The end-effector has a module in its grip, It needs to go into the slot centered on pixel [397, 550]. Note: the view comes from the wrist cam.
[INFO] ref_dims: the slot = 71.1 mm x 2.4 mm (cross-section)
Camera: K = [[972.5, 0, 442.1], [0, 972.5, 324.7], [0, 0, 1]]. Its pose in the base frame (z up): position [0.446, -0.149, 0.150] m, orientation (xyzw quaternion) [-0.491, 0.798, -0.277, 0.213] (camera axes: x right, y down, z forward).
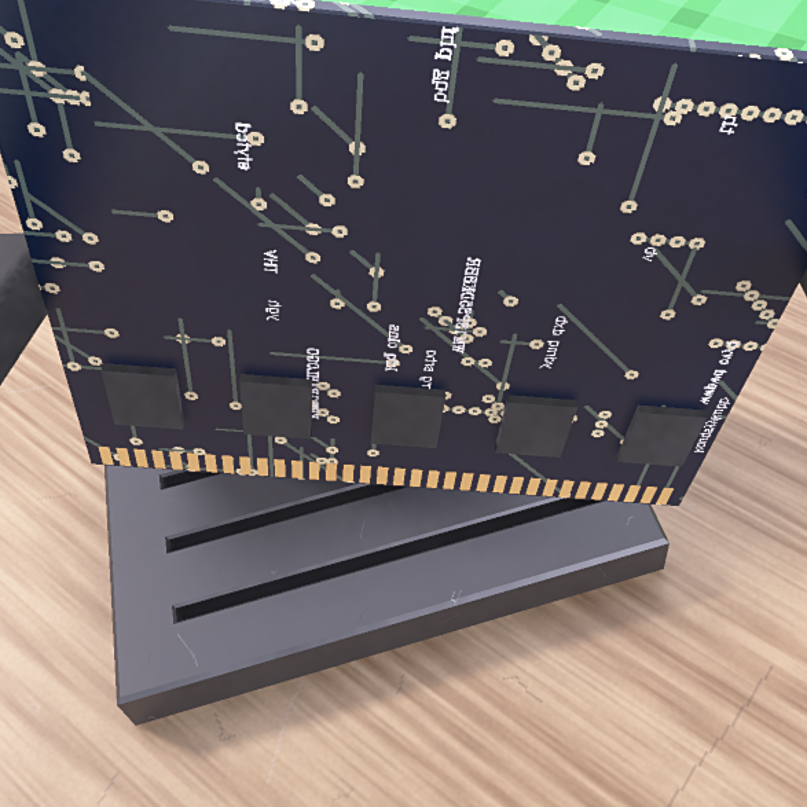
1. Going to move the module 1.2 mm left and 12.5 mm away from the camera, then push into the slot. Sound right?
No. Tilt the module's rear end 10° left, pivoting on its leading end. Turn it 17° counterclockwise, as seen from its rear end. Then make that move, and guide it straight in.
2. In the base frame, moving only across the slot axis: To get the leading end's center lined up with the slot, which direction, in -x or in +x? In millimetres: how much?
12.5 mm +x
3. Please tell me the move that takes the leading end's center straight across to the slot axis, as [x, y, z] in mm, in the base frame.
[12.5, -1.6, 0.0]
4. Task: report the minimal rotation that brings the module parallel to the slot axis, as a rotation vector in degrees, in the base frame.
[-9, 3, 0]
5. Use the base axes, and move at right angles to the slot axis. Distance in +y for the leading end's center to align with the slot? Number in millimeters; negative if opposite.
-1.6
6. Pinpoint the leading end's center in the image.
[391, 480]
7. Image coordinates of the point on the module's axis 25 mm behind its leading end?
[407, 345]
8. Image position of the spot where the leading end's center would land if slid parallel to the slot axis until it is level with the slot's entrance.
[420, 621]
